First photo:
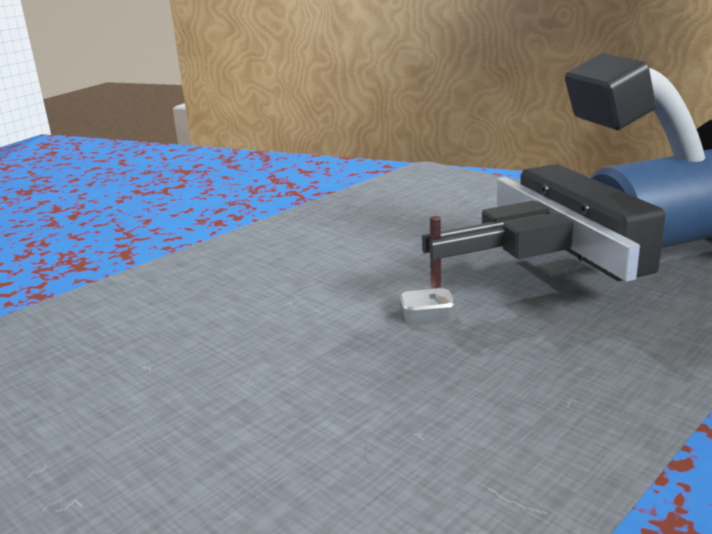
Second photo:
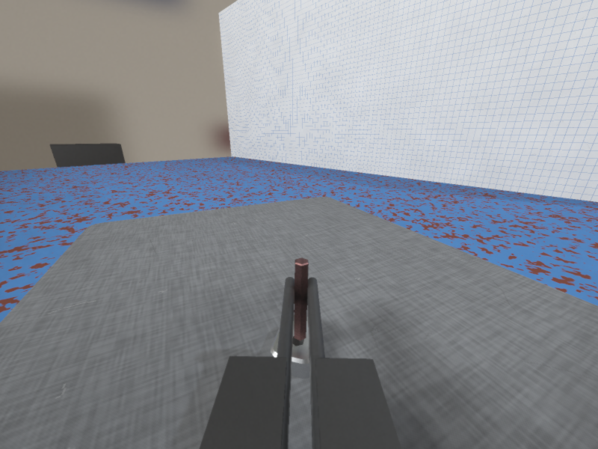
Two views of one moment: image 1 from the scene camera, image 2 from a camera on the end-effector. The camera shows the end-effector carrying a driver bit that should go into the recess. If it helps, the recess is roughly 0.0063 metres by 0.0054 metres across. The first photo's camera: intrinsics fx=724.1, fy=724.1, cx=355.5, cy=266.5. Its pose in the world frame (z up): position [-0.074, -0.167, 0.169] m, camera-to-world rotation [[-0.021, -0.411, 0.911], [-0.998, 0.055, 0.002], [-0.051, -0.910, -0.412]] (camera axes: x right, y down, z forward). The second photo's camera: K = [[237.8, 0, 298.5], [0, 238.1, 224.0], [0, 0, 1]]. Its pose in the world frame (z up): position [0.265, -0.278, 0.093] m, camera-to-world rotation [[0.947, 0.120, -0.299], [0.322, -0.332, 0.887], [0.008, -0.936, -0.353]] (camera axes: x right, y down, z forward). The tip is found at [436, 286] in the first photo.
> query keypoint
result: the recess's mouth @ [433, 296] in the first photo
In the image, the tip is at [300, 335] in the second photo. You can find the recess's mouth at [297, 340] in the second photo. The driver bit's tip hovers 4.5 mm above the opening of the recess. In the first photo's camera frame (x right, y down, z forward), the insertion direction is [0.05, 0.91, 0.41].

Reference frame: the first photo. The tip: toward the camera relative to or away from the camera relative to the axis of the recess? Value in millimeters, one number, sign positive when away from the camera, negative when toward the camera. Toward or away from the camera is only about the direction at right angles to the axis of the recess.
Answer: 1.7
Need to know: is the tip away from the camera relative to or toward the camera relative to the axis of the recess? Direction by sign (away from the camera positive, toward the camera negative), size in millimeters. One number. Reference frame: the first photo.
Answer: 1.7
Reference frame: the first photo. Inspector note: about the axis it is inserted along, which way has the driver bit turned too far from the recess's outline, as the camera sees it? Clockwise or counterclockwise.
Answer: counterclockwise
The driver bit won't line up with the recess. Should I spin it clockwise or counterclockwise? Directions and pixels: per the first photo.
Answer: Spin it 14° clockwise.
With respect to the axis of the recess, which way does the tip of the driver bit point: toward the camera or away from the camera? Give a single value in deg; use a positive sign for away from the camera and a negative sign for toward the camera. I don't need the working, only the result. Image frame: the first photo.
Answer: 0
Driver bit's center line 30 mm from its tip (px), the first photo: [435, 228]
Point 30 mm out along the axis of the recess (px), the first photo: [432, 239]
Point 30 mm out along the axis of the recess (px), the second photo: [298, 281]
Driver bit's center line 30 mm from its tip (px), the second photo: [301, 274]
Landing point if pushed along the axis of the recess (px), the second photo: [299, 344]
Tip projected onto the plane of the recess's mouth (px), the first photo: [436, 294]
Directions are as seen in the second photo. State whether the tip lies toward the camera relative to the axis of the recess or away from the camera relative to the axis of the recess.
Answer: Toward
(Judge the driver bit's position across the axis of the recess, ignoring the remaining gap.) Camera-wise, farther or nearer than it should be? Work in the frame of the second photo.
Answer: Nearer
